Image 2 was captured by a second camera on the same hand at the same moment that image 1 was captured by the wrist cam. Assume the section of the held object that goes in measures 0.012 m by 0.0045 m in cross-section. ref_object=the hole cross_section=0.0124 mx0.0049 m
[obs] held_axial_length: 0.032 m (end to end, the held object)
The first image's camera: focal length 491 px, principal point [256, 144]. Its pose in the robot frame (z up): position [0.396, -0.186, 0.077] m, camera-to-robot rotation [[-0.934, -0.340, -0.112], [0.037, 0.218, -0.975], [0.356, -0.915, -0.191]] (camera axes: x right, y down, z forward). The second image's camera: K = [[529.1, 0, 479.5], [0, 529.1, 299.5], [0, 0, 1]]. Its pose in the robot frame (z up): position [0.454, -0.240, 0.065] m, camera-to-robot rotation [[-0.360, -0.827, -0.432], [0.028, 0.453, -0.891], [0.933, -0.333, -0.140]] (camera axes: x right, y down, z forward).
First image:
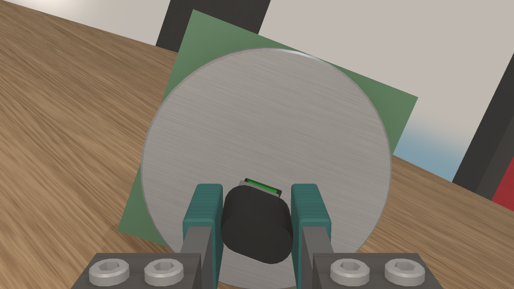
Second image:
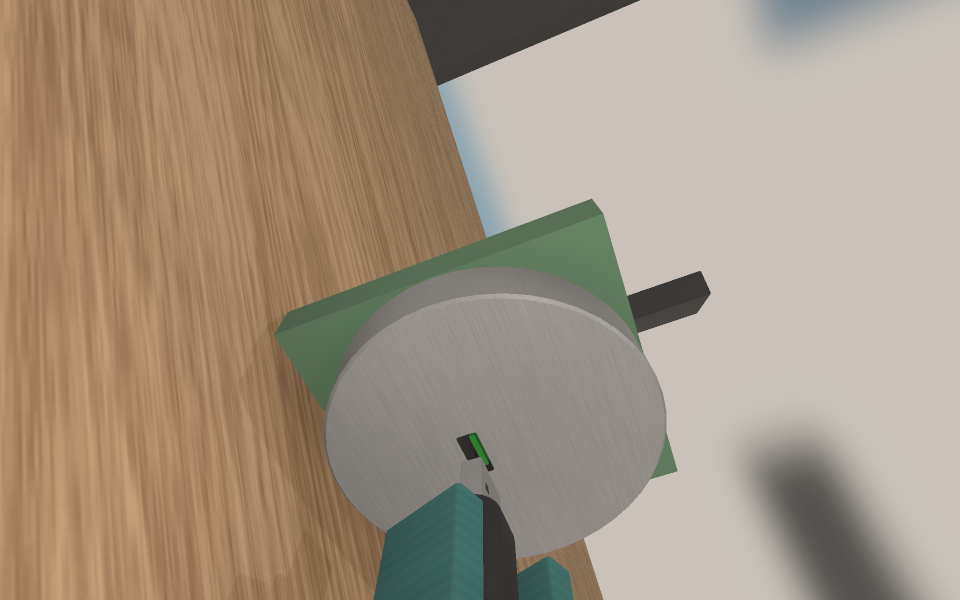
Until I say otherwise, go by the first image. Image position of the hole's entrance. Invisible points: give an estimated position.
[261, 191]
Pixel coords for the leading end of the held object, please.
[257, 193]
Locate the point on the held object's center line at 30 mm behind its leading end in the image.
[257, 235]
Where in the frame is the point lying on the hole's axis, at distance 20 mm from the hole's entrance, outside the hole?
[264, 213]
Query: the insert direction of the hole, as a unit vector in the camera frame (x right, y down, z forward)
[-0.04, -0.22, 0.98]
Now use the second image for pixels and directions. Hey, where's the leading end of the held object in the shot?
[480, 479]
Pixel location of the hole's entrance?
[475, 454]
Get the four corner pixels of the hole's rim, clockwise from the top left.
[455, 438], [475, 431], [494, 469], [475, 475]
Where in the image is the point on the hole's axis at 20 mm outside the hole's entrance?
[477, 526]
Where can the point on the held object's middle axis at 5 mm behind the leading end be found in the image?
[480, 497]
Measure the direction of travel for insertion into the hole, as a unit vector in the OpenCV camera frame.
[-0.03, -0.45, 0.89]
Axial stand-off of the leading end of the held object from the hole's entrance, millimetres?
10.8 mm
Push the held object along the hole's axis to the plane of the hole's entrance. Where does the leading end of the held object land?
[479, 443]
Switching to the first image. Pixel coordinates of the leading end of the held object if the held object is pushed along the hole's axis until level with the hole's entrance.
[255, 182]
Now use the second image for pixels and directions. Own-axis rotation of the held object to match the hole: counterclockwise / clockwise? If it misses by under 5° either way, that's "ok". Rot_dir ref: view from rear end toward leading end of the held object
ok
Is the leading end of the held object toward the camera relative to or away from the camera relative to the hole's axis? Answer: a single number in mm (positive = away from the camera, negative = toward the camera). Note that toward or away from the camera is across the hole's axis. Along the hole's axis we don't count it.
-3.1
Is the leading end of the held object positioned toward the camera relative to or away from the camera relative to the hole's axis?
toward
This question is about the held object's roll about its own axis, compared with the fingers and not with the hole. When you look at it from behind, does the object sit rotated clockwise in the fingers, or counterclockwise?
clockwise
